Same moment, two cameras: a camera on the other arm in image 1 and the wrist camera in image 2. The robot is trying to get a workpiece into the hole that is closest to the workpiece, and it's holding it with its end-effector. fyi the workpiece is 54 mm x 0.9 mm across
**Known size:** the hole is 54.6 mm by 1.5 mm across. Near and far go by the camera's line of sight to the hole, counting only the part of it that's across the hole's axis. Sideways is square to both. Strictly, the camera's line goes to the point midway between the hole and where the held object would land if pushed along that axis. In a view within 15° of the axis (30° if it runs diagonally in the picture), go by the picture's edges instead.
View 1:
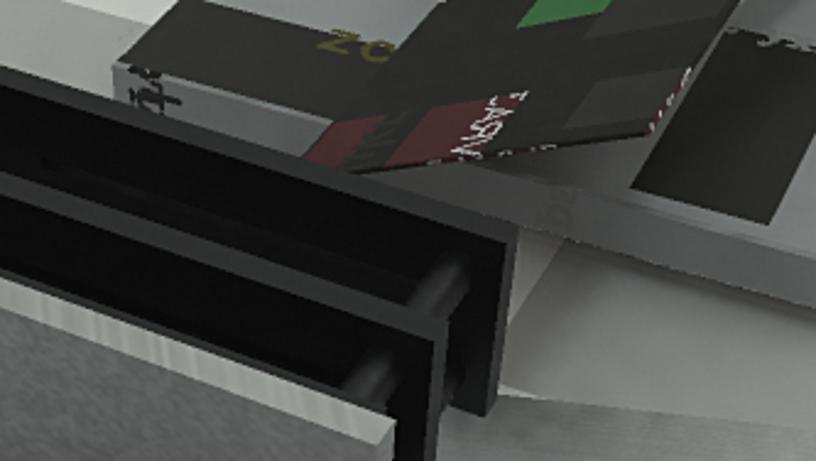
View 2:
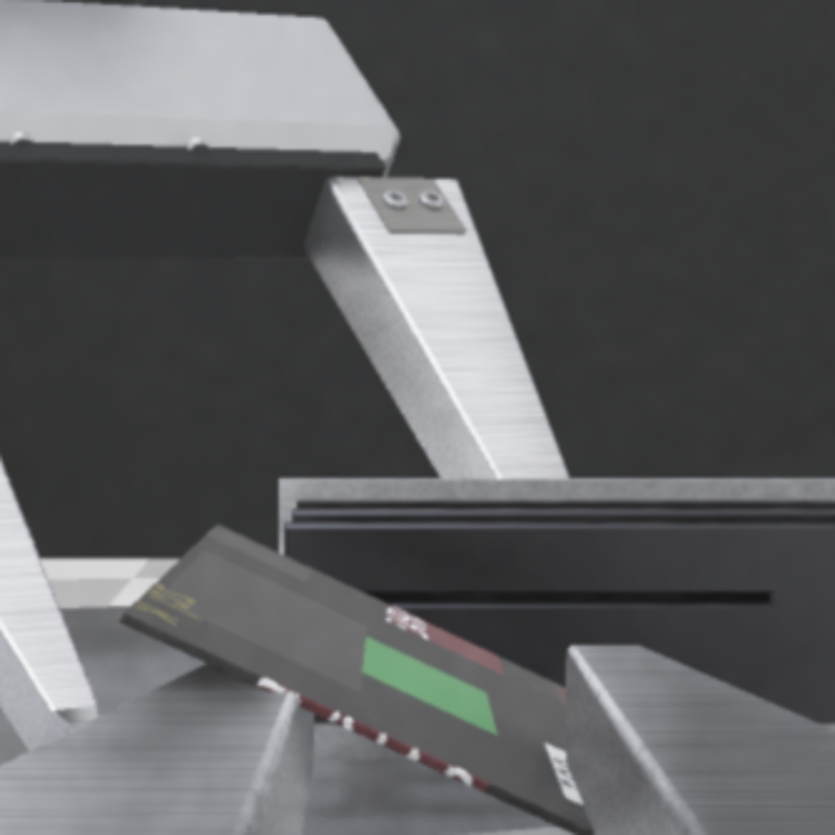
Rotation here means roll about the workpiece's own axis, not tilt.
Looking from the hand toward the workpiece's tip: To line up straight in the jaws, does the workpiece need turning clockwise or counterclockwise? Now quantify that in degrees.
counterclockwise, 25°
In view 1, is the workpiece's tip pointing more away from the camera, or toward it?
toward
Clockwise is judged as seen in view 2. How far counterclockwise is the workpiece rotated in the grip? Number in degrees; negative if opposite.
-25
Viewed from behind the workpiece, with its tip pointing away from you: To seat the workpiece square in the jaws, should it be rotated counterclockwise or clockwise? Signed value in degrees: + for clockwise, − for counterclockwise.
-25
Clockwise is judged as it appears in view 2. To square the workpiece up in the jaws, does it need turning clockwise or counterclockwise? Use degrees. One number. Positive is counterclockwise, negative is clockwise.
25
